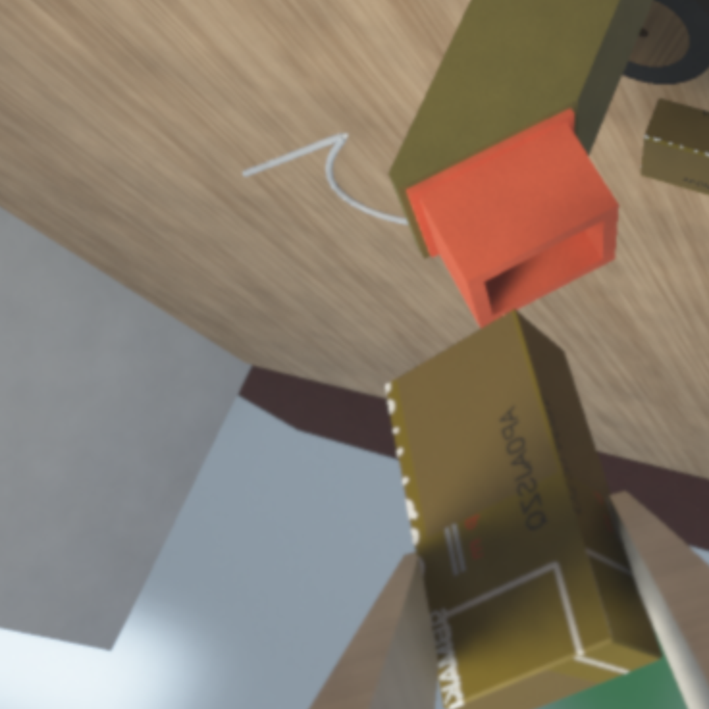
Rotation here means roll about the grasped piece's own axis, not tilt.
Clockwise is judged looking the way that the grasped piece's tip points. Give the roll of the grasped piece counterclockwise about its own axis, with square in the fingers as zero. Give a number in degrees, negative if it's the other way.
+22.5
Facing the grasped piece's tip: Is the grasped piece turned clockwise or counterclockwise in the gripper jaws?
clockwise
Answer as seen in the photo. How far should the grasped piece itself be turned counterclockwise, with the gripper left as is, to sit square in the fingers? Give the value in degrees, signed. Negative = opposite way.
-22.5
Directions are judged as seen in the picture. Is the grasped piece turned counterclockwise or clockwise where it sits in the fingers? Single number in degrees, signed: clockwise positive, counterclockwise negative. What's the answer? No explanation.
-22.5
